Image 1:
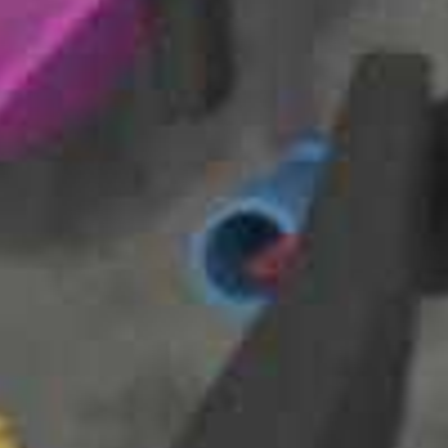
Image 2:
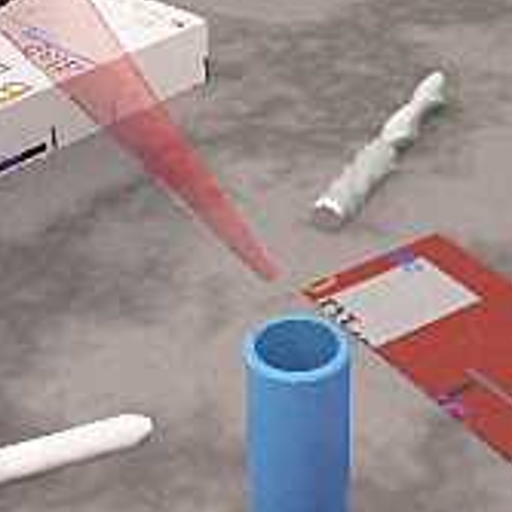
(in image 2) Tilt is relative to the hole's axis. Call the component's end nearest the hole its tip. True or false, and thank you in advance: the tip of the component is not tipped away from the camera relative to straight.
False
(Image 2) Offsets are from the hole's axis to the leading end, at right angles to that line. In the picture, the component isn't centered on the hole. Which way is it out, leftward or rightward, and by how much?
Leftward, 3 mm
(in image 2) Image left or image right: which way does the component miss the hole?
Image left
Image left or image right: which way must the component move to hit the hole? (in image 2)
Image right
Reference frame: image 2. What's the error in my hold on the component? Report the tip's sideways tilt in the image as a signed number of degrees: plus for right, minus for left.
28°
